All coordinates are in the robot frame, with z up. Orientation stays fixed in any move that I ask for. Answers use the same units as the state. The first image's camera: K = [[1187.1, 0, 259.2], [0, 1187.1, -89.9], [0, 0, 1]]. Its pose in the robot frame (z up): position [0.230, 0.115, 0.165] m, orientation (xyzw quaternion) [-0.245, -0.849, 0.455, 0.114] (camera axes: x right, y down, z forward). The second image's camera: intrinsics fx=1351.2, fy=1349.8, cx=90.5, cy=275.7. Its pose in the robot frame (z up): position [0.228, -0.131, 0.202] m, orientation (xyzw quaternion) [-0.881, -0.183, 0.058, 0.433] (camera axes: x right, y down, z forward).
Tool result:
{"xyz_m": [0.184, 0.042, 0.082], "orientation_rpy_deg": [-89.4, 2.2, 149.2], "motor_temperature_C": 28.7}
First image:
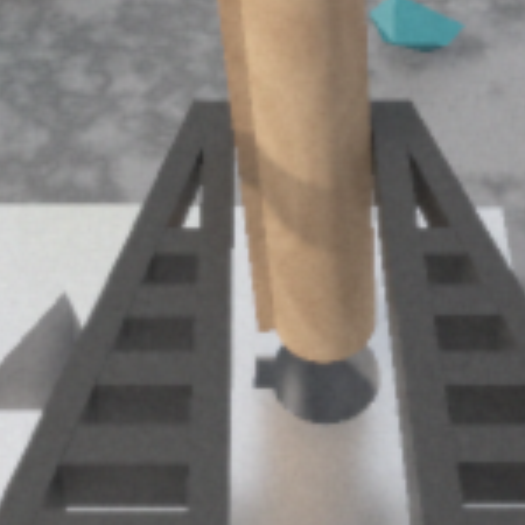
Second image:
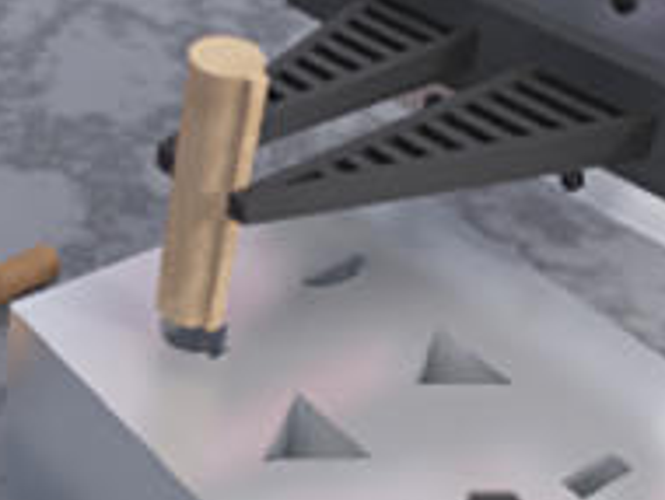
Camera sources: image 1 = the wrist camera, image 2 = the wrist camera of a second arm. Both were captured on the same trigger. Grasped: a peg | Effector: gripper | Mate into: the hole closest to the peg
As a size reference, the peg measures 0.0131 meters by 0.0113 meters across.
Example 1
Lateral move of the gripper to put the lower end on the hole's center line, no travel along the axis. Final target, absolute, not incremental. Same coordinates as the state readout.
[0.185, 0.044, 0.082]

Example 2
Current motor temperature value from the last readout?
28.7 C
